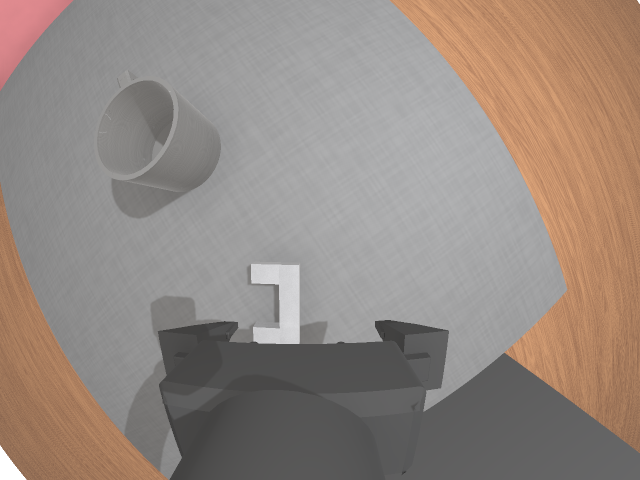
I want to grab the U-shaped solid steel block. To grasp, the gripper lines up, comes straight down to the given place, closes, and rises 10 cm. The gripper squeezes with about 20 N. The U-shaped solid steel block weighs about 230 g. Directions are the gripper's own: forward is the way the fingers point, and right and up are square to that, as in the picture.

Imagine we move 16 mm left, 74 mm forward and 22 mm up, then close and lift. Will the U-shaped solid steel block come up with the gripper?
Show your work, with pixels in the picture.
Open fingertips: (242, 270) and (340, 269)
Their height above the table: 6 mm
Way in: clear.
The fingers overlap it by 8 mm from their tips.
Width at the pads: 40 mm
Once gripped, the pads press on it about 5° from head-on.
Weight: about 230 g
Center of mass: (280, 304), 30 mm horizontally from the middle of where it's gripped
The pads can hold that.
Answer: Yes.

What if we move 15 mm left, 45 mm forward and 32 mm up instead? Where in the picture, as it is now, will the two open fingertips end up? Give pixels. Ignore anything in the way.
(232, 264) and (343, 263)

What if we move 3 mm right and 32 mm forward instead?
(253, 309) and (370, 308)
